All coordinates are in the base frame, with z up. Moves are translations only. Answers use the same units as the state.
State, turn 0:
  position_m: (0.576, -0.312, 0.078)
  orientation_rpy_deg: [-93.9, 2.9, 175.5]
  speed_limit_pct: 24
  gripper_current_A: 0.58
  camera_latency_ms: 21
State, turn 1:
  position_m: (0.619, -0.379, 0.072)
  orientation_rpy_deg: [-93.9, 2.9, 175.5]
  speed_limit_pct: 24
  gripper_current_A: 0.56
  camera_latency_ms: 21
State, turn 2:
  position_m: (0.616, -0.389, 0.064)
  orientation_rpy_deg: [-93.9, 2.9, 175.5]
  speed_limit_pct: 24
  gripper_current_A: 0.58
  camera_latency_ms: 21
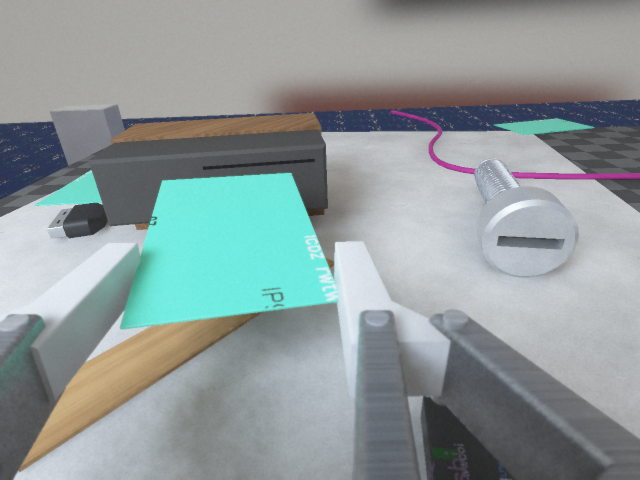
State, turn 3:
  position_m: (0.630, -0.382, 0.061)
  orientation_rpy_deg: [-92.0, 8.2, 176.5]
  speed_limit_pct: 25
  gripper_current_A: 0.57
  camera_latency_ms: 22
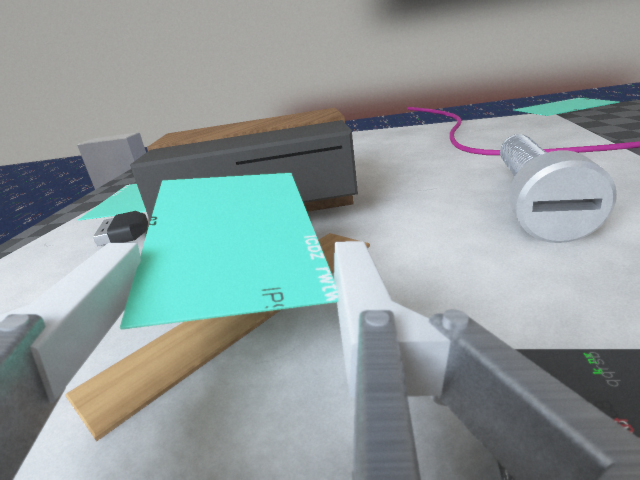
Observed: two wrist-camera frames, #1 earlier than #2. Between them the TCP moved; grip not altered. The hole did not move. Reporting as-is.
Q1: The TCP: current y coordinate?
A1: -0.382 m
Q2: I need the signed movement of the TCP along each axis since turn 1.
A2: (0.011, -0.003, -0.011)
